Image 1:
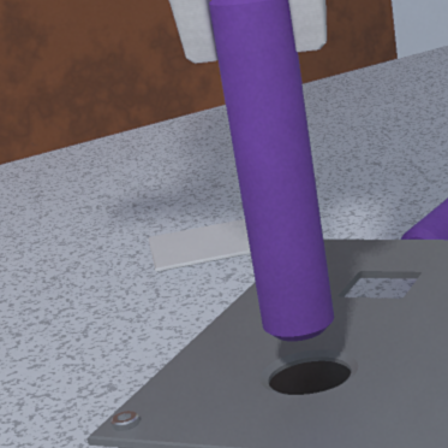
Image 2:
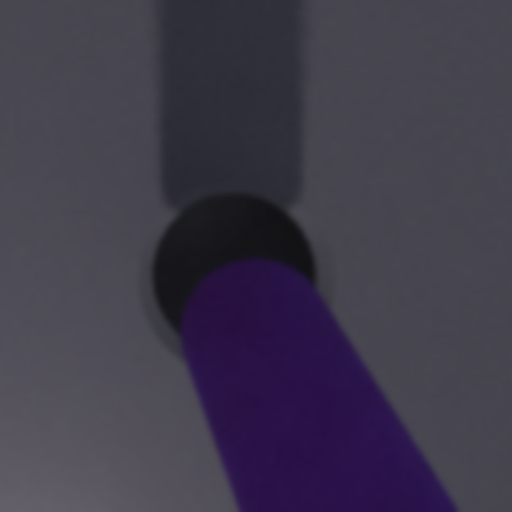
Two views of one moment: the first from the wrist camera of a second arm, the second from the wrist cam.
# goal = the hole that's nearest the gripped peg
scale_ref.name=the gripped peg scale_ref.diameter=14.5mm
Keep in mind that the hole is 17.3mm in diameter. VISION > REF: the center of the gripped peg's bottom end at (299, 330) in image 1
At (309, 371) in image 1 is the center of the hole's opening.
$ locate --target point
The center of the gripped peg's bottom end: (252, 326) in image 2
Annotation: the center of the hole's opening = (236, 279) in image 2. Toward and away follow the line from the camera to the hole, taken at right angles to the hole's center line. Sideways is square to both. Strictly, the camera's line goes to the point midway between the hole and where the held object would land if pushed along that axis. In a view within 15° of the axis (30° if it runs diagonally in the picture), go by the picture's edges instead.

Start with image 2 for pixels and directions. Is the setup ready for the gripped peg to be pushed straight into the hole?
Yes. It's lined up and straight, so push it straight in.
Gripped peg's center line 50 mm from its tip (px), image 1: (262, 83)
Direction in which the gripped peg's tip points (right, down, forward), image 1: [0.11, 0.92, 0.38]
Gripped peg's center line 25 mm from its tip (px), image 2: (323, 471)
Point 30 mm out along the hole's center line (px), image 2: (314, 432)
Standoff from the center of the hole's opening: 9.6 mm
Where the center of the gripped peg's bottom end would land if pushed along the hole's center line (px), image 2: (231, 284)
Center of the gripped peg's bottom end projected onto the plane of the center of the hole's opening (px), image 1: (306, 372)
